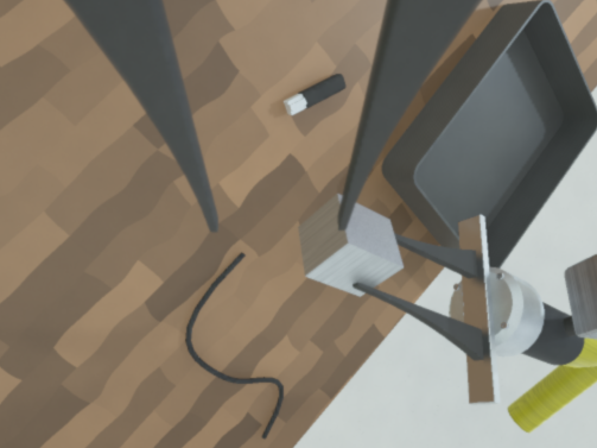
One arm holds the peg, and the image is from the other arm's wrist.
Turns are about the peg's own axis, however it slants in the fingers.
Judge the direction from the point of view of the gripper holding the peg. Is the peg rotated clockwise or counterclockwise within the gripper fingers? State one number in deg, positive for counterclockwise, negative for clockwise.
-17
